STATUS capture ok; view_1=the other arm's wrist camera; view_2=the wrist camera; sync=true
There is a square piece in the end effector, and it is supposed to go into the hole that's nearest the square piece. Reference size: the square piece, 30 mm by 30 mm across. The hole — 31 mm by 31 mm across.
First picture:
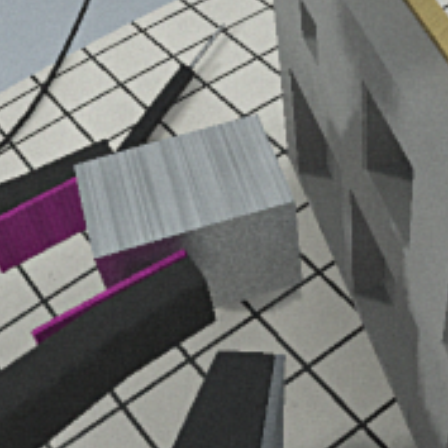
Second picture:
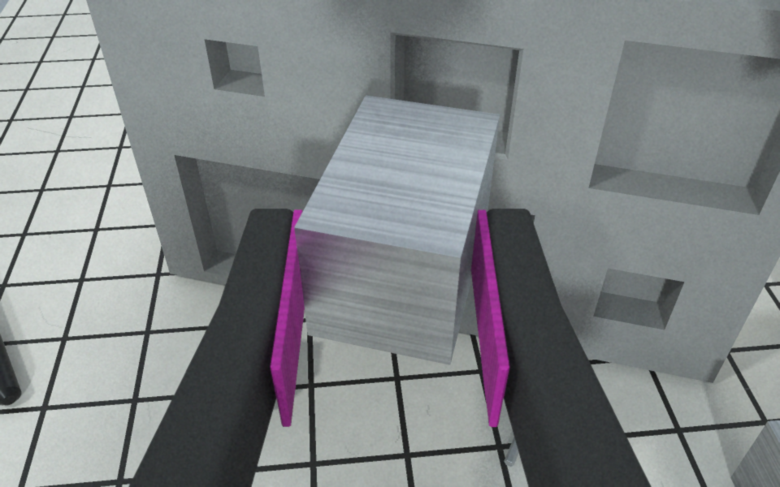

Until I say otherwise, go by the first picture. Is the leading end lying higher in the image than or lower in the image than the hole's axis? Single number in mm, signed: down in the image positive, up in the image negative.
0.0
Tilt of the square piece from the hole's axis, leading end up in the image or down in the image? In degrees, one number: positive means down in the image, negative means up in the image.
0
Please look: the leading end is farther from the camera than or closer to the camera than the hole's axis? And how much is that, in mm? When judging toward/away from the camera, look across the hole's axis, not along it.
0.0 mm
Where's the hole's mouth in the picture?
[385, 169]
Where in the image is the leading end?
[280, 198]
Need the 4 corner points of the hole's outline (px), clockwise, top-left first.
[363, 84], [411, 169], [406, 254], [363, 170]
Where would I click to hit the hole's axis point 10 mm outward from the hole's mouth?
[347, 180]
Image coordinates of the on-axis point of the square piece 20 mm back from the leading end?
[200, 221]
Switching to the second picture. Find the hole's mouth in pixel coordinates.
[451, 98]
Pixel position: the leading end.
[428, 160]
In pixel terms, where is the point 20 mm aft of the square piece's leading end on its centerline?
[408, 214]
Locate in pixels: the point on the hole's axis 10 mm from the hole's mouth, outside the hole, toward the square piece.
[443, 119]
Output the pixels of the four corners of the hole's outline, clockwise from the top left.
[394, 36], [518, 52], [504, 156], [393, 139]
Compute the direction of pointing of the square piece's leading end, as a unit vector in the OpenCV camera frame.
[0.26, -0.67, 0.70]
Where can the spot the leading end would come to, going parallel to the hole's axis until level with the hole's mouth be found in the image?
[451, 98]
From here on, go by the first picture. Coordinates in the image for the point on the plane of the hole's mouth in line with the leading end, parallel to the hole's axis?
[385, 169]
